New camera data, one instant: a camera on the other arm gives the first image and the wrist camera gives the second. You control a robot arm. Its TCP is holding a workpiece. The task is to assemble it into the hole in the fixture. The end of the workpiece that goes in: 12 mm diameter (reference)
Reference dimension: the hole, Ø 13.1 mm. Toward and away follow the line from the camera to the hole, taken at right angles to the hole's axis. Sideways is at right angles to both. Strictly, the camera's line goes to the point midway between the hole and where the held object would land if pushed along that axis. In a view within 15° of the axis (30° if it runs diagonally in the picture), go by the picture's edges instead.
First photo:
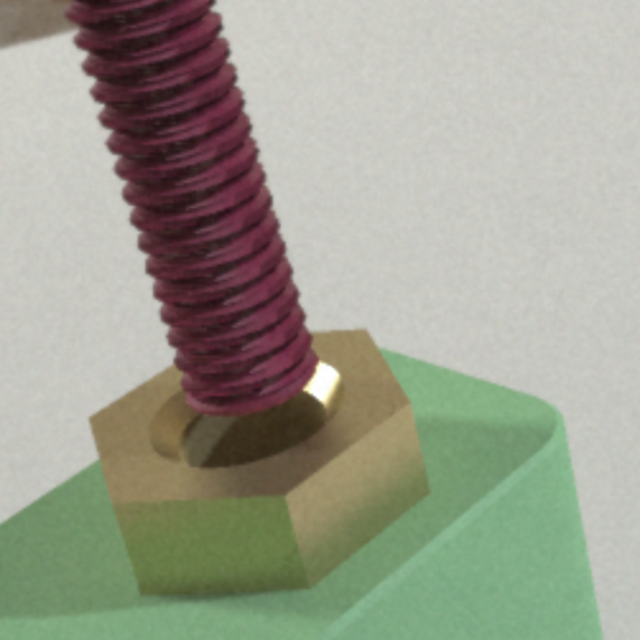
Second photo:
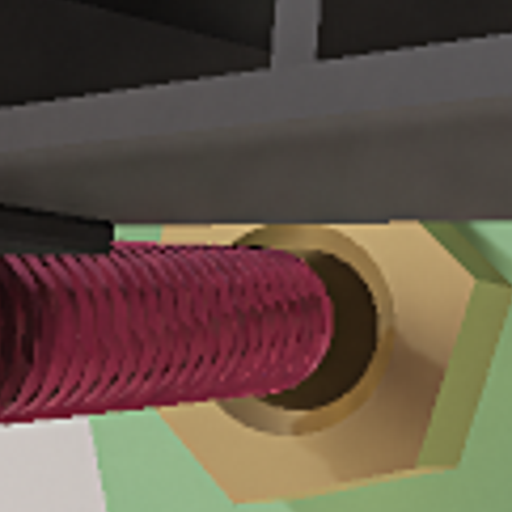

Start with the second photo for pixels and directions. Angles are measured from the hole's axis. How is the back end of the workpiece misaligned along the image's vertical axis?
Tilted down

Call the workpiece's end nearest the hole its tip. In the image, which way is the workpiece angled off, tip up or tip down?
Tip up

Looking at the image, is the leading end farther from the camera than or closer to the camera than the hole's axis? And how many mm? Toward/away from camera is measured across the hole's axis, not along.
1.0 mm farther

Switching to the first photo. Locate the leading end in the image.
(254, 384)

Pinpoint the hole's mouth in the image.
(247, 410)

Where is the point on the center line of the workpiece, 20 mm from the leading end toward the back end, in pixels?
(193, 179)

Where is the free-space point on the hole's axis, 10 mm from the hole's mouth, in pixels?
(221, 313)

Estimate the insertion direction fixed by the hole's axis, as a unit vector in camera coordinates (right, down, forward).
[0.11, 0.89, 0.43]

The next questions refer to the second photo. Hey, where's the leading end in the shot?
(263, 320)

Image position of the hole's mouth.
(287, 328)

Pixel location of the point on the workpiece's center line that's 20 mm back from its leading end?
(146, 324)

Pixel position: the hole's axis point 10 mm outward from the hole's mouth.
(234, 321)

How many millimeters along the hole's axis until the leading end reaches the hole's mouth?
2.4 mm

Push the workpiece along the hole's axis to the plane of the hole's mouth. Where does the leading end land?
(276, 322)

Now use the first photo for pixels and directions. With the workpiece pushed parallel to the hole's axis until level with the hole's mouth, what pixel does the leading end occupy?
(260, 407)
